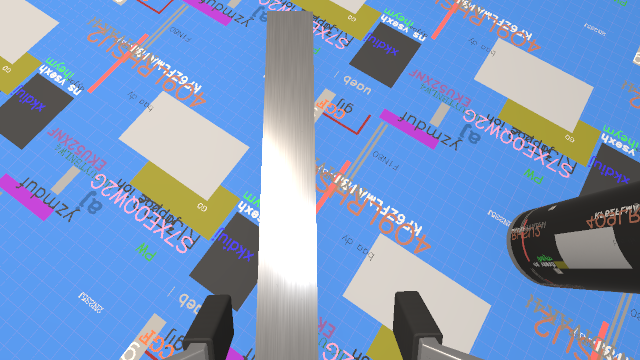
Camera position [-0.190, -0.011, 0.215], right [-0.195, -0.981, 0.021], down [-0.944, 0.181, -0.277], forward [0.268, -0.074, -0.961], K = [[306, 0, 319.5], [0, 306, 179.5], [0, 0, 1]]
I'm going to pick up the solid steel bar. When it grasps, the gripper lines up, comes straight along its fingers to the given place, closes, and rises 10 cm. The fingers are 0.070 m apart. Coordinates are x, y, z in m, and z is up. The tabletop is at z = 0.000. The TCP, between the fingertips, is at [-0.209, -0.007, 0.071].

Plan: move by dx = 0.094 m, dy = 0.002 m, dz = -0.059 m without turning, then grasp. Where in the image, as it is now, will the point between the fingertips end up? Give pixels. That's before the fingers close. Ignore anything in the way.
[285, 161]

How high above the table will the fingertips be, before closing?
0.012 m

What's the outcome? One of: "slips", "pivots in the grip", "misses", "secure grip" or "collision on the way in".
secure grip
